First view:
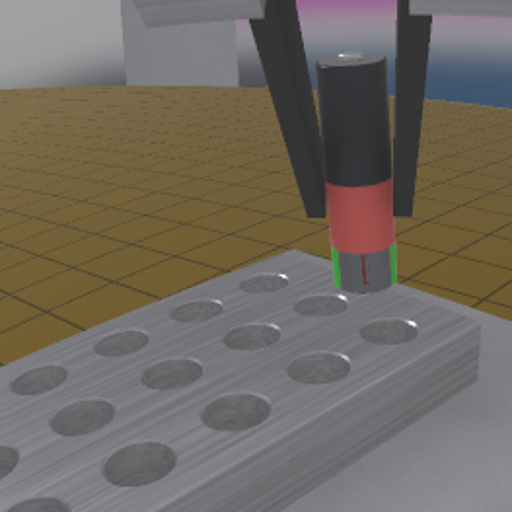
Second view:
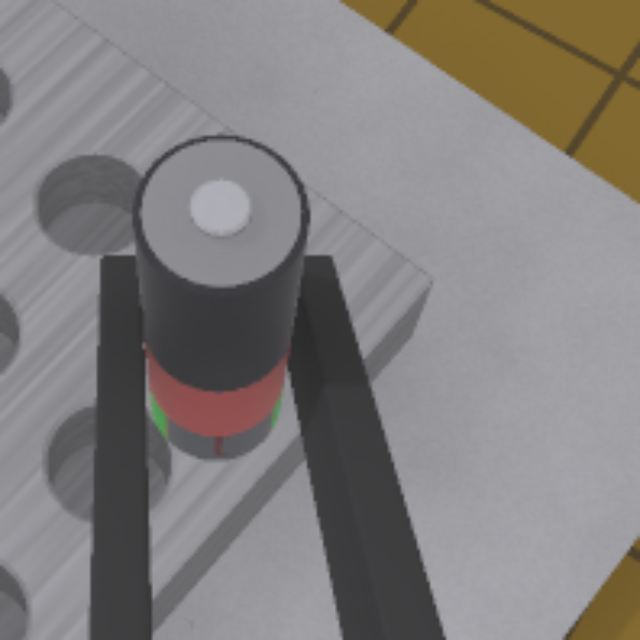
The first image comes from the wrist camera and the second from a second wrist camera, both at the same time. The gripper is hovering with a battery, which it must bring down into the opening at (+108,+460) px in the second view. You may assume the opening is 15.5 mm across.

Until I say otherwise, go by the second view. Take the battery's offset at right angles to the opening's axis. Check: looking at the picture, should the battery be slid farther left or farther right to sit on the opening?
Farther left
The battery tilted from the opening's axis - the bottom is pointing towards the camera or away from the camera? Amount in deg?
Away, 4.7°
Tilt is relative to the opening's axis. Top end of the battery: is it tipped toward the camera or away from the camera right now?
toward
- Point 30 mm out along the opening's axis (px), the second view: [106, 363]
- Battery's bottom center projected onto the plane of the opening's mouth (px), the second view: [205, 468]
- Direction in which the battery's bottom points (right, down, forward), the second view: [0.05, 0.41, 0.91]
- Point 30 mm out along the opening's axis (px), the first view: [312, 250]
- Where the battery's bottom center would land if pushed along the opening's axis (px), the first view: [367, 368]
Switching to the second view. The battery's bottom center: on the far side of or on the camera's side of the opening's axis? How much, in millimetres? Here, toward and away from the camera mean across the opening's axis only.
Camera's side, 0.3 mm
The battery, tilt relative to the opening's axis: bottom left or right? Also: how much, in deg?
Right, 2.3°
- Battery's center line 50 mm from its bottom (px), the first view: [350, 59]
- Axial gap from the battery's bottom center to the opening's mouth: 23.1 mm
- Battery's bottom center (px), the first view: [365, 279]
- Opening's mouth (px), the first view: [318, 366]
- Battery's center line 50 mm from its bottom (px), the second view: [221, 211]
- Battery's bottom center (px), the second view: [215, 398]
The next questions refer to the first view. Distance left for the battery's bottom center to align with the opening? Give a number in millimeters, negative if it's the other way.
11.8
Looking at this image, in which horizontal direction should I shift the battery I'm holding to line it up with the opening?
To the left.
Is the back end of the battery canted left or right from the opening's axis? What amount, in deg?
Left, 2.9°
